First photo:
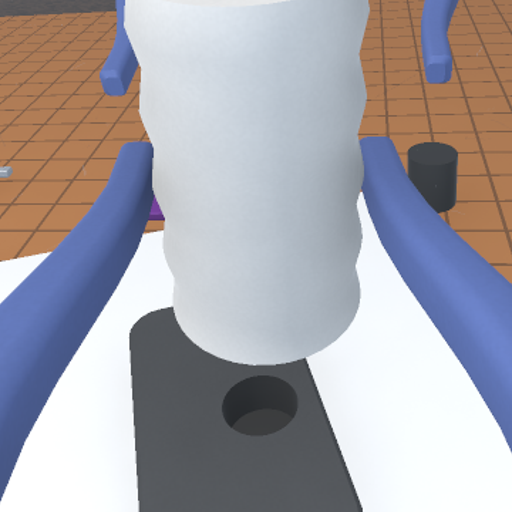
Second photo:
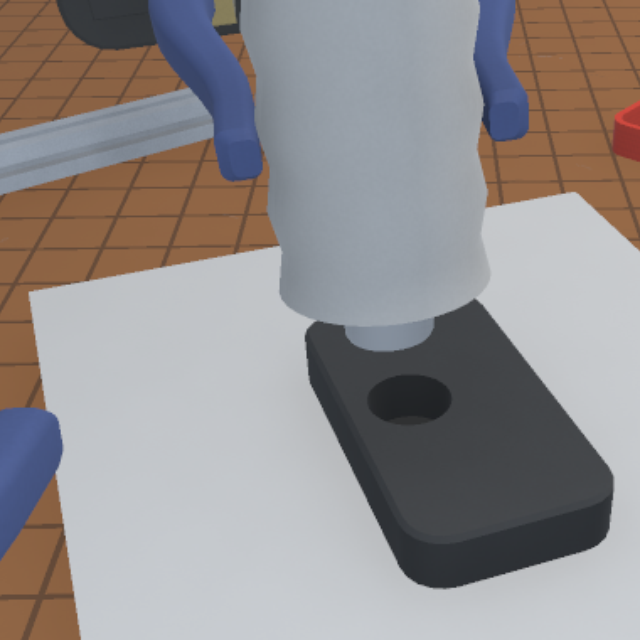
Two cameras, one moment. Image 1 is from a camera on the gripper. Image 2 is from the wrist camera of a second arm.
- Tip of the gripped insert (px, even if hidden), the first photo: x=269, y=325
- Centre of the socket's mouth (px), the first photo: x=260, y=404
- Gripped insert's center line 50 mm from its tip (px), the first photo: x=256, y=143
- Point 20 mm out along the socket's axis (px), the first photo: x=251, y=340
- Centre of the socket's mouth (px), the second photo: x=409, y=399
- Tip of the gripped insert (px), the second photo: x=390, y=331
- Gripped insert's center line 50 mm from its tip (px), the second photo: x=366, y=79
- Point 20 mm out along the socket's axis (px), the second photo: x=406, y=320
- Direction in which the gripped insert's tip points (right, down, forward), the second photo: [0.06, 0.86, 0.51]
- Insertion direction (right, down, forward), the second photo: [0.01, 0.80, 0.60]
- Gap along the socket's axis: 20.2 mm
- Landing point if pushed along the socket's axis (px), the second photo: x=393, y=411
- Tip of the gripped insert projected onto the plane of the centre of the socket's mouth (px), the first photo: x=276, y=390
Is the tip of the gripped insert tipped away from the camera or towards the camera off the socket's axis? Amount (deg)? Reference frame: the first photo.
Away, 6.4 deg
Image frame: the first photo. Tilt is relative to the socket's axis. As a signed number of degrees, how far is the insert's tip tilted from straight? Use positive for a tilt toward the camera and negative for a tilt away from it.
-6.4°
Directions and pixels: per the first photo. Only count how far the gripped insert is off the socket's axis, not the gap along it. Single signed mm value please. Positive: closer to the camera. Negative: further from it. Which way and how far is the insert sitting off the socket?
-3.6
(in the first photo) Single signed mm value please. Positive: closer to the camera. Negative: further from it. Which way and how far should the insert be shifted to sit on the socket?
3.6
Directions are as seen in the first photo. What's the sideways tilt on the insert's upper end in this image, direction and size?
Right, 1.5°
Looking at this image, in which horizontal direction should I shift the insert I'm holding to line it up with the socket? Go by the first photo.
To the left.
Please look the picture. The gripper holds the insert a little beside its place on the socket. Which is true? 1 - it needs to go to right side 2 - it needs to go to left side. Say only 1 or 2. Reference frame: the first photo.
2
